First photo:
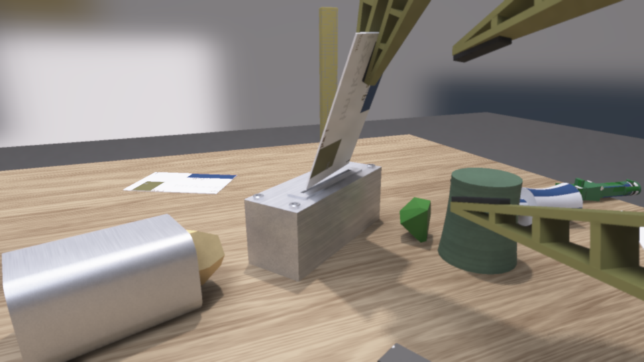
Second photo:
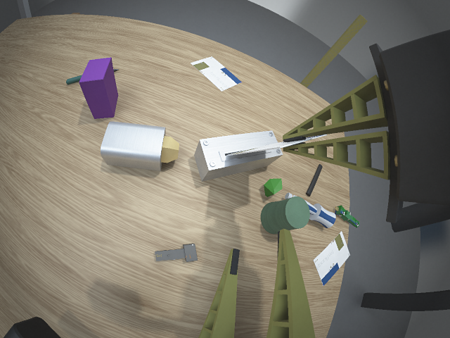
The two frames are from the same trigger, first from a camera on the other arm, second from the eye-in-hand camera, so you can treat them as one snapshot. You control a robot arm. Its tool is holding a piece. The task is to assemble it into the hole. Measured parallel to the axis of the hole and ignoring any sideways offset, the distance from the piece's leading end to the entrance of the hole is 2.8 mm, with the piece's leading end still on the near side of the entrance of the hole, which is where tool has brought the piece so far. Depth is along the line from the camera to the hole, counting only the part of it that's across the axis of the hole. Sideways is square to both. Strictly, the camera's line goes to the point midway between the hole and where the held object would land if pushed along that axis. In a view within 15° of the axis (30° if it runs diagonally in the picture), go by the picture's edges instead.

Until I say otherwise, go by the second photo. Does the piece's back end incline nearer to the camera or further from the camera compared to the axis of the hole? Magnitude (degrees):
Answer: Nearer, 12 degrees
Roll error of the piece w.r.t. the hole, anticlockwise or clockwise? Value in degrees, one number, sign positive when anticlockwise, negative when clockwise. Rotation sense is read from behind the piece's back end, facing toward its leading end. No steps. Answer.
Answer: 4
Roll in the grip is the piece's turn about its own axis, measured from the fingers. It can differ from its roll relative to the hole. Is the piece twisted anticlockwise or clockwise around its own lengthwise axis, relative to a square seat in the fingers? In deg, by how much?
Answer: Anticlockwise, 16 degrees
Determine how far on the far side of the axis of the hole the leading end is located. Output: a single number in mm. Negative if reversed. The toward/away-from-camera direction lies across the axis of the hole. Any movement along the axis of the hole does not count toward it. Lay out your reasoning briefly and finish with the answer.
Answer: The second photo: leading end at (248, 149), hole at (247, 150)
The first photo: leading end at (328, 175), hole at (328, 179)
Let g be the gap along the axis, d the offset away from the second photo's camera, and s the offset to the right in the second photo
s ≈ 0.2 mm
In the second photo it looks 1.6 mm out along the axis: 0.6 g + 0.8 d = 1.6
In the first photo it looks 2.6 mm out along the axis: 0.95 g + 0.3 d - 0.01 s = 2.6
Solving: g = 2.8 mm, d = -0.1 mm
=> -0.1
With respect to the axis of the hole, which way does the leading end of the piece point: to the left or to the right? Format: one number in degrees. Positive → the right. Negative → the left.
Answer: -17
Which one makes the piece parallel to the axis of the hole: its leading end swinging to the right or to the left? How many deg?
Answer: Right, 17 degrees
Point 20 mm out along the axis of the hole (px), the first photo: (328, 147)
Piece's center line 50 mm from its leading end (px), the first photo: (355, 99)
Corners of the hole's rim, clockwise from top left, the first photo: (300, 192), (348, 169), (351, 169), (303, 193)
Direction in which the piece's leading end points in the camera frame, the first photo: [-0.29, 0.82, 0.49]
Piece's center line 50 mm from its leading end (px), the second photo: (276, 145)
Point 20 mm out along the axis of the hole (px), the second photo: (255, 142)
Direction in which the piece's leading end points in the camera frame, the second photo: [-0.38, 0.00, 0.92]
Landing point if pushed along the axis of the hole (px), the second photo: (247, 151)
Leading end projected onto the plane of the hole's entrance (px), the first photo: (328, 179)
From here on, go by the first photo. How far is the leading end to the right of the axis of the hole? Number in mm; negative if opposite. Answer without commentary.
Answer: 0.2
